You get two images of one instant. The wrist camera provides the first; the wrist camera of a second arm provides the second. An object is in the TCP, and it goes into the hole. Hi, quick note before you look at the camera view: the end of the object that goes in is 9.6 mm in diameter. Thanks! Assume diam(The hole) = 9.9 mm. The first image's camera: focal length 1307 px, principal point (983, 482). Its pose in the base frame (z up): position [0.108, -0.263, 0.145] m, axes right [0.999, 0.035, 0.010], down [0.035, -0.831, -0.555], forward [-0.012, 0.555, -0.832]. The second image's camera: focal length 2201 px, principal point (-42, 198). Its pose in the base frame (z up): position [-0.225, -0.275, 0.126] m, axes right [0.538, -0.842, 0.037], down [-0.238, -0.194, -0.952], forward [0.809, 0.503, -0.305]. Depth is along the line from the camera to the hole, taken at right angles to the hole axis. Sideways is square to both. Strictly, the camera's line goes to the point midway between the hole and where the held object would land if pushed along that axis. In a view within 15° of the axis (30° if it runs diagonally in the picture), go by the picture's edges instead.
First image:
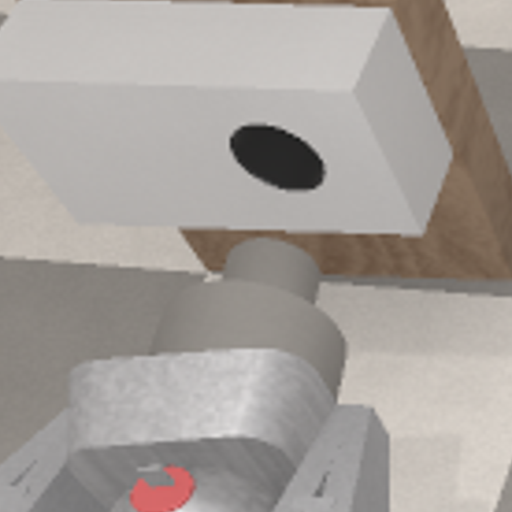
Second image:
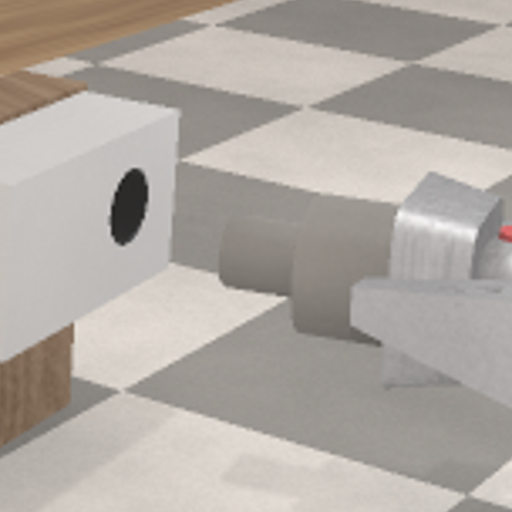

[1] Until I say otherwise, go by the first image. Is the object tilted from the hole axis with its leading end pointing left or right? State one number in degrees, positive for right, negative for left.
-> -6
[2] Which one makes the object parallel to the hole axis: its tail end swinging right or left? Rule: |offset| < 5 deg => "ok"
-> left
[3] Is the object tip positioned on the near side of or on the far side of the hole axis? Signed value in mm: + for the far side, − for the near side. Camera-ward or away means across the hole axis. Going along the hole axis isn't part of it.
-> 1
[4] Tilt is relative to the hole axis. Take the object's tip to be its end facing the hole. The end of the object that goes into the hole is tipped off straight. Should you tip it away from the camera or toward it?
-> toward
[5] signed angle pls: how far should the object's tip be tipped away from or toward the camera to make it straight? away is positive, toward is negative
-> -6°
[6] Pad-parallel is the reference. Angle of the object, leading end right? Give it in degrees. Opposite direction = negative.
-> -9
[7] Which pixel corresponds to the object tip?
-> (275, 266)
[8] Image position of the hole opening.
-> (278, 158)
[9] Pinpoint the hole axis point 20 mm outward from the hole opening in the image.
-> (217, 284)
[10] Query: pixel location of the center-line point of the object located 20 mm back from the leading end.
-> (239, 402)
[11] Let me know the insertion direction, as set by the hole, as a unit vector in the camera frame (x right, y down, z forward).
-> [0.04, -0.83, 0.55]
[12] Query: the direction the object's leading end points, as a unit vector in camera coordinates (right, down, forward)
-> [-0.11, -0.82, 0.57]
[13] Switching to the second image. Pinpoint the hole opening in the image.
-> (129, 206)
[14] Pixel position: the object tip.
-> (229, 250)
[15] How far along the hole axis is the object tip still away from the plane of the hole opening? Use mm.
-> 14 mm
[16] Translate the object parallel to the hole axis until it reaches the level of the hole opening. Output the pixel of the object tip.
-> (136, 229)
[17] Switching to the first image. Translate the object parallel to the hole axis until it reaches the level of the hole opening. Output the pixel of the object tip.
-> (313, 183)
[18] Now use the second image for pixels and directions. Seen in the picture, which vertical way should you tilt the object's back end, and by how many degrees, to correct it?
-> Down, 4°
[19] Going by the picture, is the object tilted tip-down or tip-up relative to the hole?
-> tip-down
